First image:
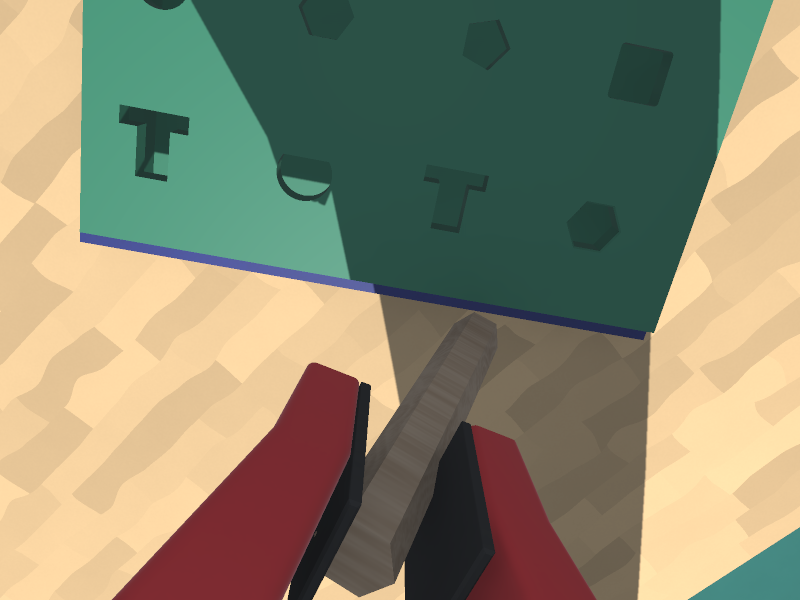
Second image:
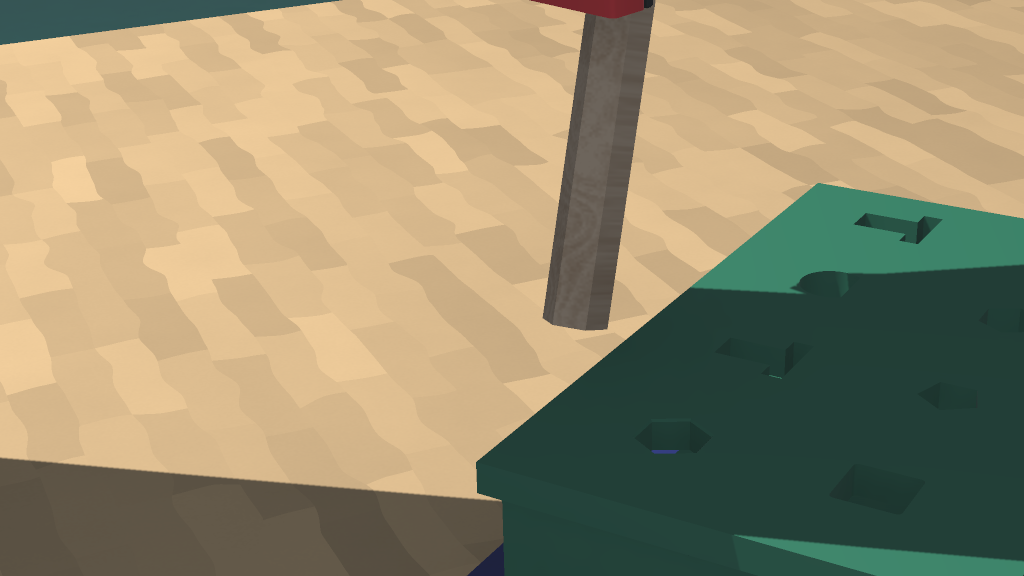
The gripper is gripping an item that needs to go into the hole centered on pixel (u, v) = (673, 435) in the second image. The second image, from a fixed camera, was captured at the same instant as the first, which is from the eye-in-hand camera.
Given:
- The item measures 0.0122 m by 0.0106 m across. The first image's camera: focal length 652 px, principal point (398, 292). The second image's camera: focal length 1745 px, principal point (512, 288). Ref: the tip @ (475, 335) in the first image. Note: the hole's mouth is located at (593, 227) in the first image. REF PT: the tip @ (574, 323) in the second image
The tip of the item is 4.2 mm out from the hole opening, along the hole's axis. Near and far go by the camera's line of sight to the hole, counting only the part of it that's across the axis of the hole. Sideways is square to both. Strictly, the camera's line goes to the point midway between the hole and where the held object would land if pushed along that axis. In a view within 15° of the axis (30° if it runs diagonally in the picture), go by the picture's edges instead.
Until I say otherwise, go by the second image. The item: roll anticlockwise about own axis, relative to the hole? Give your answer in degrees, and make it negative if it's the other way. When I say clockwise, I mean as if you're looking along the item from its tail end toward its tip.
-13
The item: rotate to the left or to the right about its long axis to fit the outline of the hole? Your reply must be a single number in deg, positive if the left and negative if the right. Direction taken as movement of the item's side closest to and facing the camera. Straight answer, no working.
-13
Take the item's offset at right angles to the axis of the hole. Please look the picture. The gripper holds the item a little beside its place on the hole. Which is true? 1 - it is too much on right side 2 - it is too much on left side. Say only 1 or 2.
2
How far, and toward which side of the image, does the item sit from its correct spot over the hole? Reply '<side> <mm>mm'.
left 17.0mm
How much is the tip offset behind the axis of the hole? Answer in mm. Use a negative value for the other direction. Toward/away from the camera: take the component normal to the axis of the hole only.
34.3
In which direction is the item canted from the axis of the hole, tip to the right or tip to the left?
left
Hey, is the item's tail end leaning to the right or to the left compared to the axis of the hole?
right
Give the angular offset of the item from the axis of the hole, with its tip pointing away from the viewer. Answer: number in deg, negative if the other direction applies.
-16
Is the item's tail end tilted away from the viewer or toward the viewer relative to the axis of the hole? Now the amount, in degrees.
16° away
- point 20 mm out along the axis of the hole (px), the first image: (620, 252)
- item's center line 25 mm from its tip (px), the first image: (453, 375)
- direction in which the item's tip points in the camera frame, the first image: [0.30, -0.29, 0.91]
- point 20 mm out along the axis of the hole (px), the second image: (674, 326)
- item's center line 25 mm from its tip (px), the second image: (594, 188)
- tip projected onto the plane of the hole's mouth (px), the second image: (575, 344)
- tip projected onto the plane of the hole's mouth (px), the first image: (474, 328)
